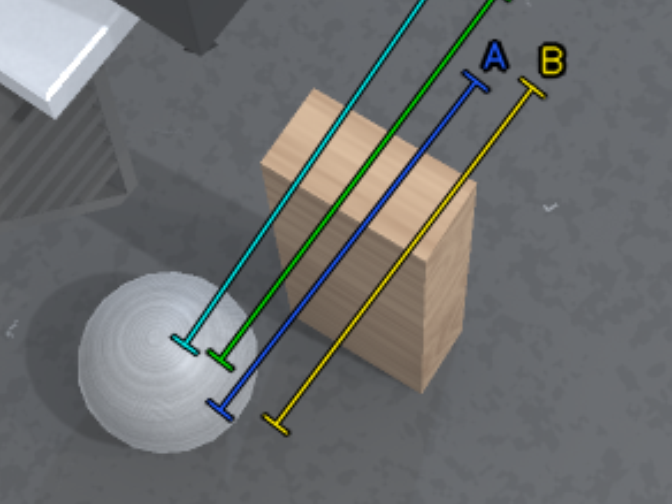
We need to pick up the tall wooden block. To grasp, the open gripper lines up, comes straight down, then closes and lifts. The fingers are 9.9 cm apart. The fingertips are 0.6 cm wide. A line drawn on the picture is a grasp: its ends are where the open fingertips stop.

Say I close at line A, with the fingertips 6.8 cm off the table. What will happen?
It's held firmly, and lifts cleanly.
